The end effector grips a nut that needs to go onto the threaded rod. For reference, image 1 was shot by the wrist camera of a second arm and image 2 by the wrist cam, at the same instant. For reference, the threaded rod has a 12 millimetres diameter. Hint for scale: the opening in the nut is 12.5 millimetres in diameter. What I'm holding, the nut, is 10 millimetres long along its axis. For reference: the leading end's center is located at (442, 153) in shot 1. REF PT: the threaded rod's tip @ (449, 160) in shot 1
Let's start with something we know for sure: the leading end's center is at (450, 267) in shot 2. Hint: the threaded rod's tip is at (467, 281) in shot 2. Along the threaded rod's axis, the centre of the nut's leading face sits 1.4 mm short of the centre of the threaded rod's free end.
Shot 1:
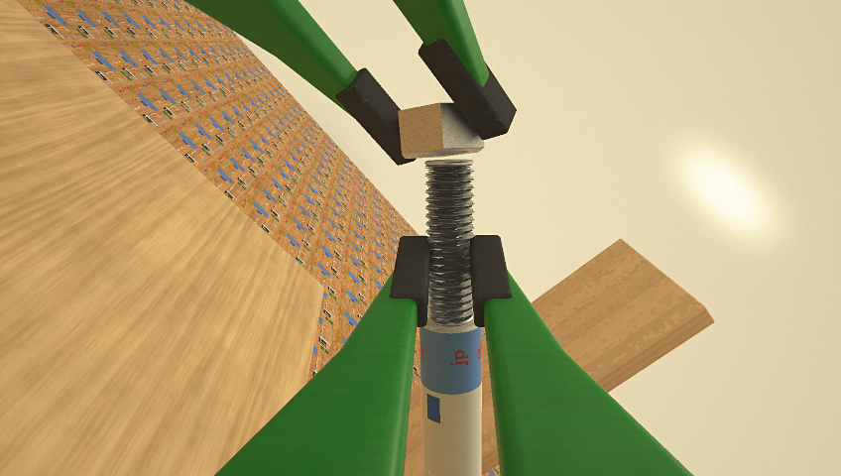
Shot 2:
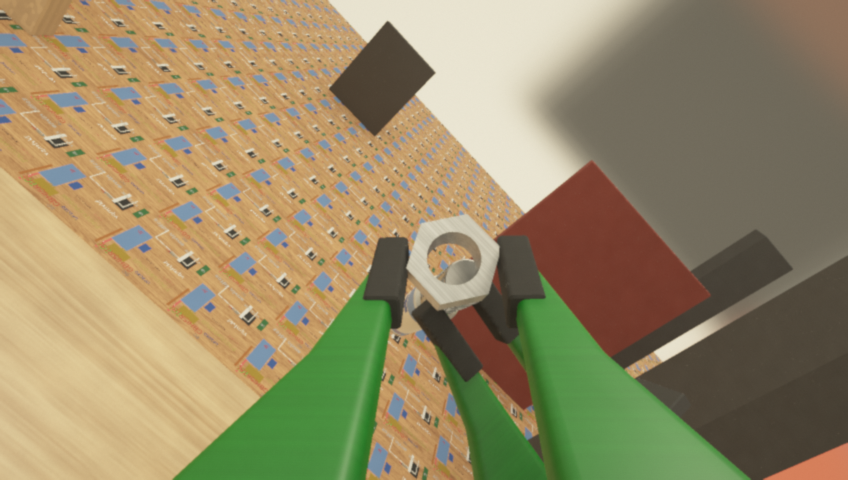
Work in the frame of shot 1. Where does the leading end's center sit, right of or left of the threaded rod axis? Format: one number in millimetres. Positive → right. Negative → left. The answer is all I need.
-1.6
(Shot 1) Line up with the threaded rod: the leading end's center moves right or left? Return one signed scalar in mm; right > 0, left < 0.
1.6
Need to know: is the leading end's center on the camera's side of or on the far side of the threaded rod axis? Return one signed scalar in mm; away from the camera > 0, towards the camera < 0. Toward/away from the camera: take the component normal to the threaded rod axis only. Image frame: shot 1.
5.3
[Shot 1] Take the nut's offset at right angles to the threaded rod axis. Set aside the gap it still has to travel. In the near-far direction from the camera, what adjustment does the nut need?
Move it nearer the camera.
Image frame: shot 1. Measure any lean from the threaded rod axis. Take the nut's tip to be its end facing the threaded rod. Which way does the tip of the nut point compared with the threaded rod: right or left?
Right
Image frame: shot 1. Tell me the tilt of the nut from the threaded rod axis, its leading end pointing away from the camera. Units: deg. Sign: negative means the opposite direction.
-7
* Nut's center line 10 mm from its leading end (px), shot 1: (439, 112)
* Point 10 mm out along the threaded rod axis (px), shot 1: (448, 116)
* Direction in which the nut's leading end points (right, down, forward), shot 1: [0.08, 0.99, 0.09]
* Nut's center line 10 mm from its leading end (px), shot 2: (454, 258)
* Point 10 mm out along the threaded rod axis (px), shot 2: (478, 274)
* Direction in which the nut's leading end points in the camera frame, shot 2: [-0.04, 0.28, 0.96]
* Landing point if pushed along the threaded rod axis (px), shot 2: (448, 268)
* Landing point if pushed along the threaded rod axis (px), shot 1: (442, 159)
